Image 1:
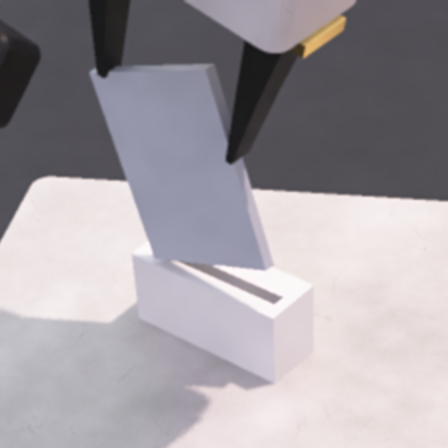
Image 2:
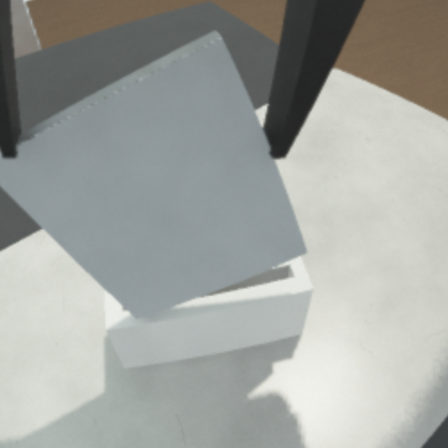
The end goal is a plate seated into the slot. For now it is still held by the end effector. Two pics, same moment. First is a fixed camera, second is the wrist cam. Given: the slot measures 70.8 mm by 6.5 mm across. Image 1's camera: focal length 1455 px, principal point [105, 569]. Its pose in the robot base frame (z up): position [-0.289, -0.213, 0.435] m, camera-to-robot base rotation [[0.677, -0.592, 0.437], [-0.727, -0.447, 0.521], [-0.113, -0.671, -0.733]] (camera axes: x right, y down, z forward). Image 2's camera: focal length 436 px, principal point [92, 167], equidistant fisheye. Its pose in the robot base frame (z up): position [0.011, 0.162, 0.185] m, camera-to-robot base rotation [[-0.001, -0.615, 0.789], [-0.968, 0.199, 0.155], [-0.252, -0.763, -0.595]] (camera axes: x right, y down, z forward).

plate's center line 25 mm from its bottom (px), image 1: [195, 211]
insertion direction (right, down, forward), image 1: [0.11, 0.67, 0.73]
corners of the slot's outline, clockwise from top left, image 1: [154, 250], [163, 243], [283, 296], [274, 304]
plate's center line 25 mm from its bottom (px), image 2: [194, 247]
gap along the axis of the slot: 11.4 mm

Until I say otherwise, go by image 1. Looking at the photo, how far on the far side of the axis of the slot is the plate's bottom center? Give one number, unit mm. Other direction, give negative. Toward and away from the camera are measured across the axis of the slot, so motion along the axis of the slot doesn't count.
-7.1
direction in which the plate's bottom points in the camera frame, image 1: [0.33, 0.77, 0.55]
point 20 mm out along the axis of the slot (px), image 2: [205, 258]
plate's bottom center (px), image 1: [212, 262]
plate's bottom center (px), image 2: [218, 284]
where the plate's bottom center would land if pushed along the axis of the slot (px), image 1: [213, 283]
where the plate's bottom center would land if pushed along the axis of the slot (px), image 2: [219, 300]
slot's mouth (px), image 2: [208, 288]
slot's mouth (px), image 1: [217, 273]

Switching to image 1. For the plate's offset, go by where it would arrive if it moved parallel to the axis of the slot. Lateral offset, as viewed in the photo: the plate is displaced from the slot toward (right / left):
Left

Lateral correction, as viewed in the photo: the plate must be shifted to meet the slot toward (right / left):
Right
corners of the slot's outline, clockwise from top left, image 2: [122, 297], [290, 264], [294, 276], [122, 310]

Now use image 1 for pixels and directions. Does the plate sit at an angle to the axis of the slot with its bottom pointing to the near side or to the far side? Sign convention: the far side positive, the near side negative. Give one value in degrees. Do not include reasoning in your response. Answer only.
-12

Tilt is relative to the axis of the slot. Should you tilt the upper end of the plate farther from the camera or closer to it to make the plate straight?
closer
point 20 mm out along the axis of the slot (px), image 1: [214, 235]

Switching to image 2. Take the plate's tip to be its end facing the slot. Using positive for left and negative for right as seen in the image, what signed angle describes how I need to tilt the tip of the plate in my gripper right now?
17°

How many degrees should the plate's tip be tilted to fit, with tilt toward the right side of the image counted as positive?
-17°
